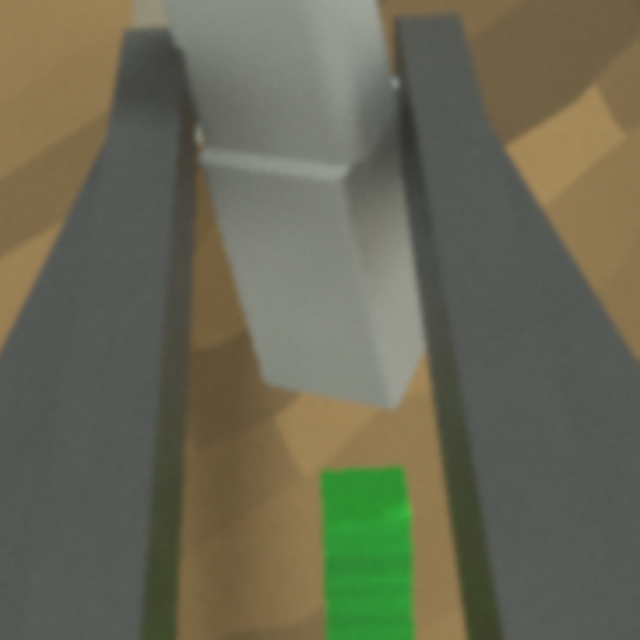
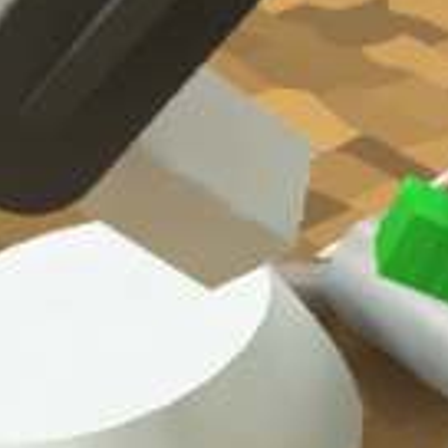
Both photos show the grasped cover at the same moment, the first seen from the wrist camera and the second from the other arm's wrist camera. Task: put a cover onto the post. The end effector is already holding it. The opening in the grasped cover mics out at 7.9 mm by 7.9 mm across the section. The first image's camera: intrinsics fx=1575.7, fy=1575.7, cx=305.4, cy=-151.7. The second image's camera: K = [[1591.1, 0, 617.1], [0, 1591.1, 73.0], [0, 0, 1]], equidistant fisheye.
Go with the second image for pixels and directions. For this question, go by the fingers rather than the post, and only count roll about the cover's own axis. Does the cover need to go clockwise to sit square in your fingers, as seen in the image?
No
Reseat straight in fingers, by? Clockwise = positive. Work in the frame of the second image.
-26°
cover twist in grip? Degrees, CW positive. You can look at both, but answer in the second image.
+26°
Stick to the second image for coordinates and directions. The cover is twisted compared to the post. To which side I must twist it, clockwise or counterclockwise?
Counterclockwise
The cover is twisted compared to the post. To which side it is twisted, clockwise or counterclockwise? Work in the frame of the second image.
Clockwise
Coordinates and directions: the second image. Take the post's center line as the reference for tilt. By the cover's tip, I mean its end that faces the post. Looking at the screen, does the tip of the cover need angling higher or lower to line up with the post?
Higher
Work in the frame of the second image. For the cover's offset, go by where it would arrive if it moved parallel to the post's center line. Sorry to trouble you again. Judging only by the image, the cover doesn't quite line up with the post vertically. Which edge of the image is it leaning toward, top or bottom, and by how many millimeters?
Bottom, 4.1 mm
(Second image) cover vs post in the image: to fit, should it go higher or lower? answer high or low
high
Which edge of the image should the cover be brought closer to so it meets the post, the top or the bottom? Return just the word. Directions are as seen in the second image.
top
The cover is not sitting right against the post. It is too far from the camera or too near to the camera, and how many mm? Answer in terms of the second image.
Too far from the camera, by 1.8 mm.
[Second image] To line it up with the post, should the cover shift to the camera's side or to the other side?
the camera's side
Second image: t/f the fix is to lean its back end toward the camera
false
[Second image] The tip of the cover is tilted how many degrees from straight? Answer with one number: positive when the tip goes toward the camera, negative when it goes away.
-16°
